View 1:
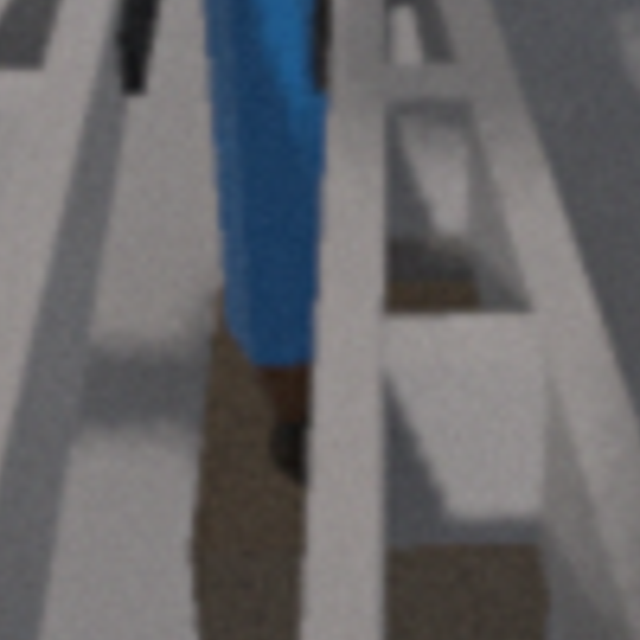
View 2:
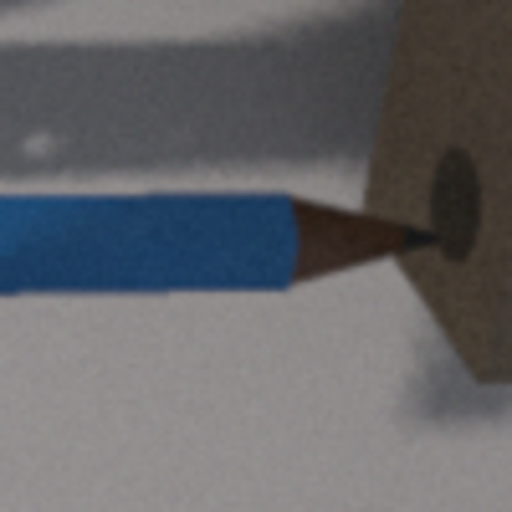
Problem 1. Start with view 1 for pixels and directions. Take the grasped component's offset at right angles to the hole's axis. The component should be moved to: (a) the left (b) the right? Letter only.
b
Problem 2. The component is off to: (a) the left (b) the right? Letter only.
a
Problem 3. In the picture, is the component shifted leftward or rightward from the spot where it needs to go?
It's shifted leftward.
